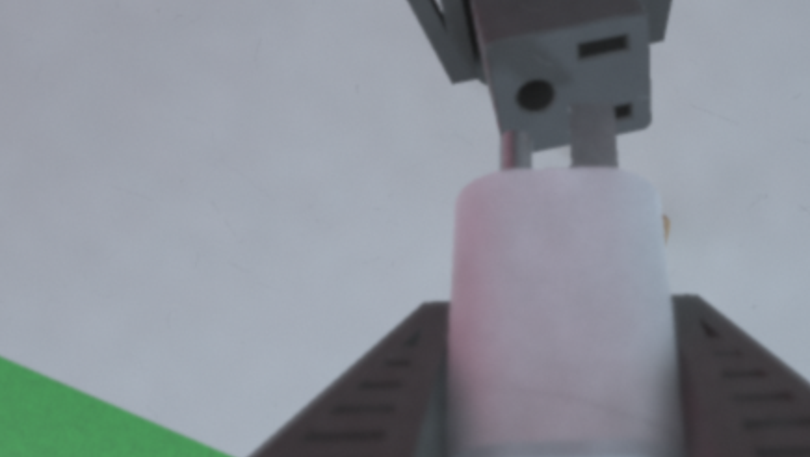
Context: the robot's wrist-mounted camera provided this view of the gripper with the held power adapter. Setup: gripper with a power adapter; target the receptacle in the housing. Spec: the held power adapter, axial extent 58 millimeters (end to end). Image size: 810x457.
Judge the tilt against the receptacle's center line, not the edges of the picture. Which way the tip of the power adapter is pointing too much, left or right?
It points too much to the right.
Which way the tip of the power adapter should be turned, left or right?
It should be turned to the left.
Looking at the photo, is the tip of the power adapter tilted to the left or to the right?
To the right.
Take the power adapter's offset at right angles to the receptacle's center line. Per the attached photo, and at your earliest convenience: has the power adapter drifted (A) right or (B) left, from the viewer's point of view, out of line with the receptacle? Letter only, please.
B
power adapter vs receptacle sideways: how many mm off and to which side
4.7 mm, left
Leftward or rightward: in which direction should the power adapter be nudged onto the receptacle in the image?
Rightward
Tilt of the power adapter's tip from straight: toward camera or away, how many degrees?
Toward, 4°
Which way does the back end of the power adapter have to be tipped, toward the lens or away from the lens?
Toward the lens
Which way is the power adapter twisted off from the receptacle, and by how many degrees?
Clockwise, 4°
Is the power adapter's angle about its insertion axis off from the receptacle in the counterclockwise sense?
No.
